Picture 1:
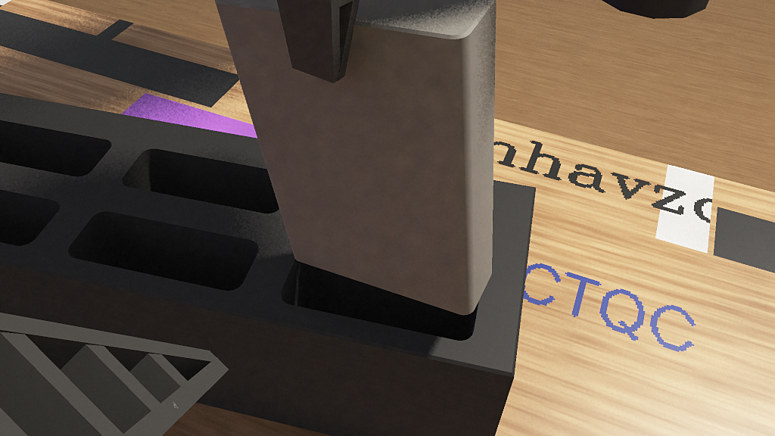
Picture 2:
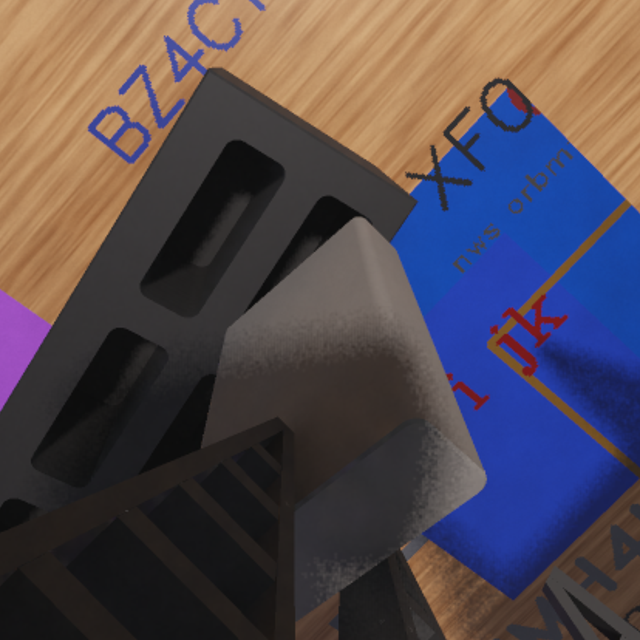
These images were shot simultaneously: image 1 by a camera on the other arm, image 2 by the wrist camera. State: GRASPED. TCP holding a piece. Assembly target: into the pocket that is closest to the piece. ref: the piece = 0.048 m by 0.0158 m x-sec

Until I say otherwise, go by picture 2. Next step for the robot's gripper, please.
Tilt the piece's tail end 5° to the right and 5° nearer to the camera, pivoting on its leading end. Roll it 13° anticlockwise, as seen from its tail end. Move the piece 1.5 mm to the left and 1.6 mm further from the camera. Then slide it straight in.
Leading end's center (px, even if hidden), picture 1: (389, 264)
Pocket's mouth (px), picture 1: (380, 293)
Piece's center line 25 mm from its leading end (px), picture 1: (378, 188)
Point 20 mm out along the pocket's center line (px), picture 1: (381, 243)
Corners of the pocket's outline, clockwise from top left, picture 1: (299, 249), (481, 286), (471, 343), (276, 301)
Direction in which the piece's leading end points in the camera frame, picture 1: [0.10, 0.71, 0.70]
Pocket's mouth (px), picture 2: (301, 282)
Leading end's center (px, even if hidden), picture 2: (309, 294)
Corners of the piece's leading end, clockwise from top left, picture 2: (224, 332), (358, 214), (398, 254), (264, 367)
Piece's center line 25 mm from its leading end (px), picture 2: (312, 354)
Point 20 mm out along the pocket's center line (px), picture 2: (308, 314)
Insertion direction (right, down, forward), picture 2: [-0.10, -0.20, 0.97]
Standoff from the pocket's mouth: 12.7 mm
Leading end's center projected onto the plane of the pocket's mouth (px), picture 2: (305, 275)
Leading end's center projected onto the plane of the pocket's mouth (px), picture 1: (388, 295)

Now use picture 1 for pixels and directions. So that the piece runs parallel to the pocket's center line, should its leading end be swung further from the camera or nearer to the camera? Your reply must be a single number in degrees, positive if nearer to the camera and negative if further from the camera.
-2

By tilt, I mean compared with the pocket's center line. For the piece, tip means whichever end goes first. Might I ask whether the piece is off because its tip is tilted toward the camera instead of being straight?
Yes
